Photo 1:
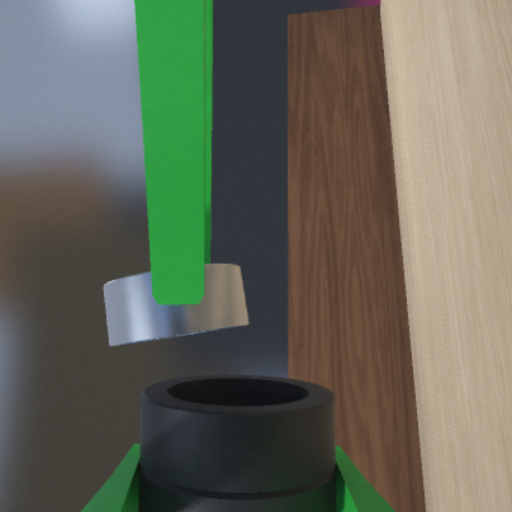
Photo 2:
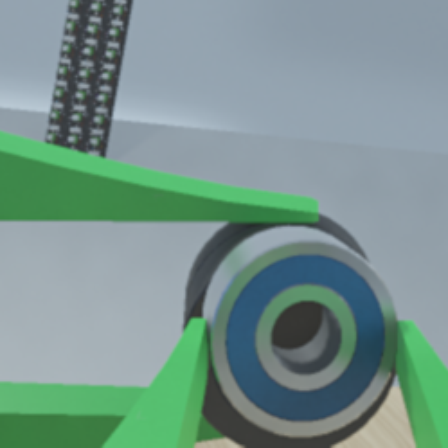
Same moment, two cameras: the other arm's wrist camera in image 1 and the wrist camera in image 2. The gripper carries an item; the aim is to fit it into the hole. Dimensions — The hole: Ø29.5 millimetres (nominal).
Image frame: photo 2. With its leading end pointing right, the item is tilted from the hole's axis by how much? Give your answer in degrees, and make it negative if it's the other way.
-8
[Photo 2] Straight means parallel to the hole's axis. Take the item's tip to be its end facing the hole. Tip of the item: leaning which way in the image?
Left
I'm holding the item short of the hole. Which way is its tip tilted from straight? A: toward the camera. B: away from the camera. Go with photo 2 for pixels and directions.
B
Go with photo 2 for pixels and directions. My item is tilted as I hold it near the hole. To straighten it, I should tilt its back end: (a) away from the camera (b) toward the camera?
a
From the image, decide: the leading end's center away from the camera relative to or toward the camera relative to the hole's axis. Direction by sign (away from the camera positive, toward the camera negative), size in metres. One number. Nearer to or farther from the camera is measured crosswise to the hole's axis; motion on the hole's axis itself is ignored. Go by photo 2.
-0.012
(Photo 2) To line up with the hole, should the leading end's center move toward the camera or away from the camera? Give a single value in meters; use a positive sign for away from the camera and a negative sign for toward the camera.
+0.012
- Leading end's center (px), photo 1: x=180, y=335
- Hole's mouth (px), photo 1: x=238, y=390
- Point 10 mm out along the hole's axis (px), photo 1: x=238, y=341
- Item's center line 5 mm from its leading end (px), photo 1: x=177, y=311
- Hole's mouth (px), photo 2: x=291, y=352
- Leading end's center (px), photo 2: x=290, y=315
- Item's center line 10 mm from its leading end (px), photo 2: x=303, y=333
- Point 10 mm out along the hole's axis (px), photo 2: x=297, y=381
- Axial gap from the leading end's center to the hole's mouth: 0.011 m
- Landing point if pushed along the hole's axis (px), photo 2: x=284, y=287
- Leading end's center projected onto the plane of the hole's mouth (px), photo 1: x=179, y=391
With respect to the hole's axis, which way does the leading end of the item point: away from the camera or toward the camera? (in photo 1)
Toward
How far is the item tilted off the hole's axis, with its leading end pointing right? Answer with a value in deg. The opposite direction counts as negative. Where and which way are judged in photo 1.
+9
